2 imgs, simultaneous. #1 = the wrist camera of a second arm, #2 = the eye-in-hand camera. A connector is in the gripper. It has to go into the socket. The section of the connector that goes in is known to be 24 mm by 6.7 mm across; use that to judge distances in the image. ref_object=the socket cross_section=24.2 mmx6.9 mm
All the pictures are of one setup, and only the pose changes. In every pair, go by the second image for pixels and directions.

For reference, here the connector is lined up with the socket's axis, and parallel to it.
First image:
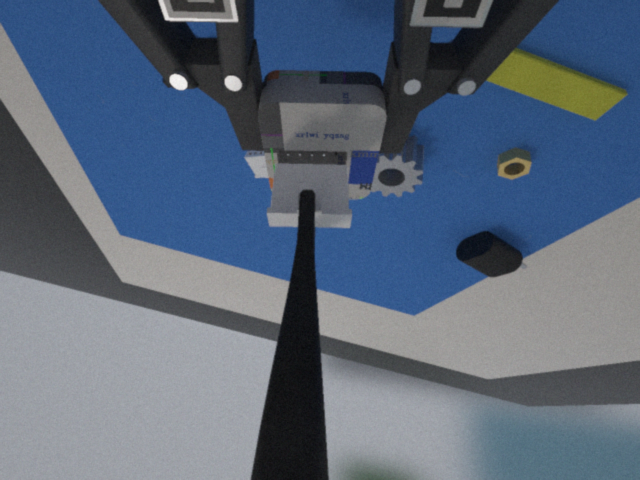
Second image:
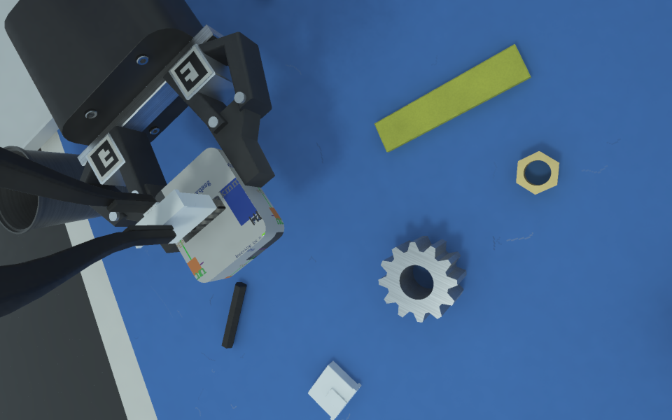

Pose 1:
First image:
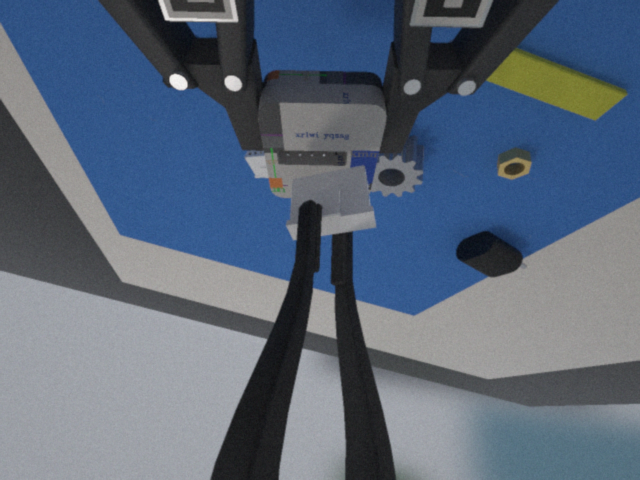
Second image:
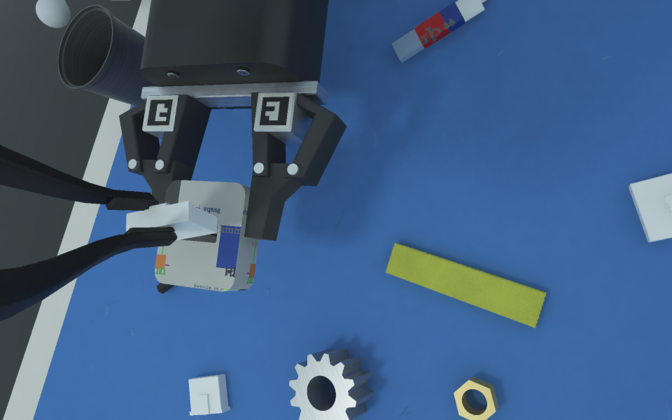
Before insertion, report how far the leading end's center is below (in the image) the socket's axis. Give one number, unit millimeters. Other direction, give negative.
-1

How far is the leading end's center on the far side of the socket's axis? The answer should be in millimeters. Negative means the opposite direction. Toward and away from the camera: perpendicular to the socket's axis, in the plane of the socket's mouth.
-6

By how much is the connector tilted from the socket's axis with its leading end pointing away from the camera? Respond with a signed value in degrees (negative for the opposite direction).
+1

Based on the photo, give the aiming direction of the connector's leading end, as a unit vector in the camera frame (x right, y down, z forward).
[0.28, 0.26, 0.93]

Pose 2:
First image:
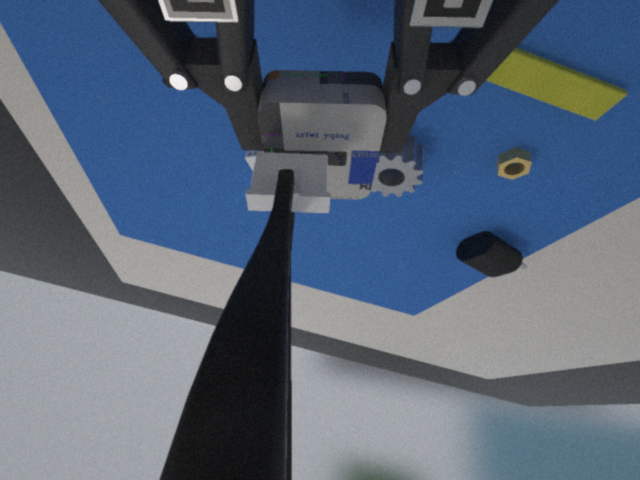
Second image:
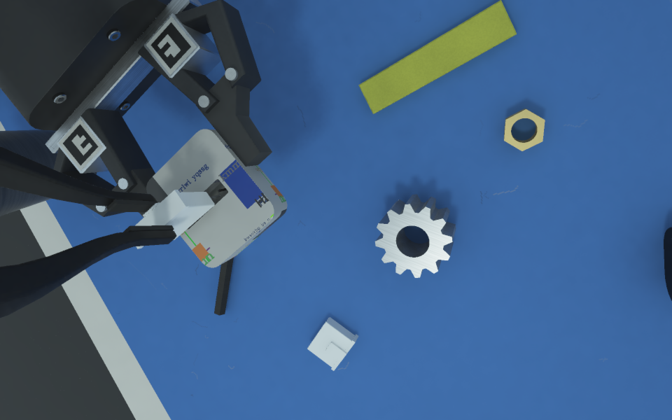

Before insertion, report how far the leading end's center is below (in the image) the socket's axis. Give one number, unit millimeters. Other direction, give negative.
+3

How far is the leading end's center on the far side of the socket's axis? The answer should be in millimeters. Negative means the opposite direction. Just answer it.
+6

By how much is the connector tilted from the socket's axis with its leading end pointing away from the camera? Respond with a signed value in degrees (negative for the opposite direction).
-2

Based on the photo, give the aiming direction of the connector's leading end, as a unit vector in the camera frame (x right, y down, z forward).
[0.27, -0.05, 0.96]

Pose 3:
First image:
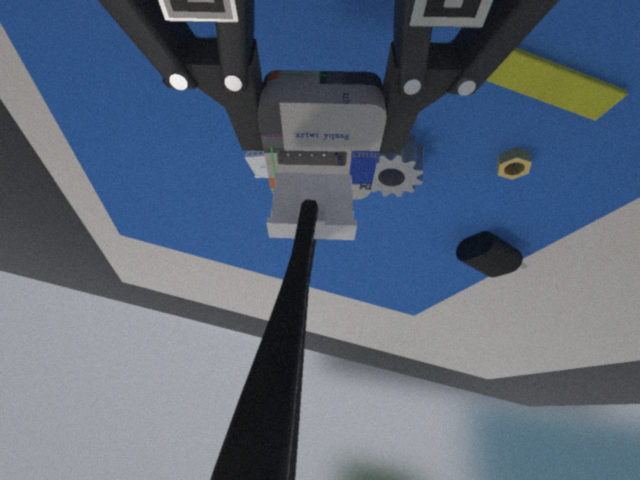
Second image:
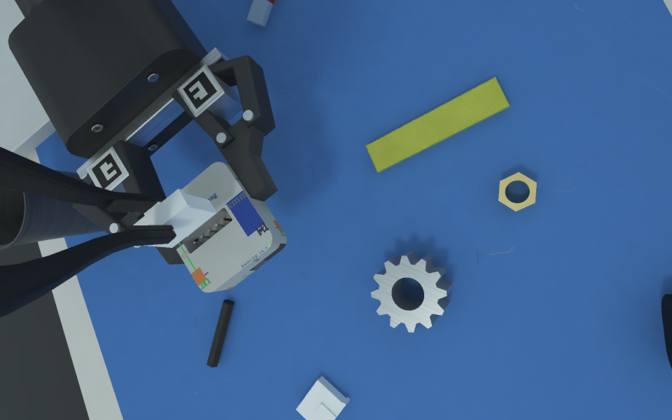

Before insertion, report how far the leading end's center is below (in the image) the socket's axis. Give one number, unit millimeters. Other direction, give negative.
-2

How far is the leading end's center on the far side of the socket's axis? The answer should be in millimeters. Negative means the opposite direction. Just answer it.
+1

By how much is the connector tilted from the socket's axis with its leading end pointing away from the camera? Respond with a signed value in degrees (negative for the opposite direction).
-2

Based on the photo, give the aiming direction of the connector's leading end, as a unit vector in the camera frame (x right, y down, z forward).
[0.28, 0.13, 0.95]
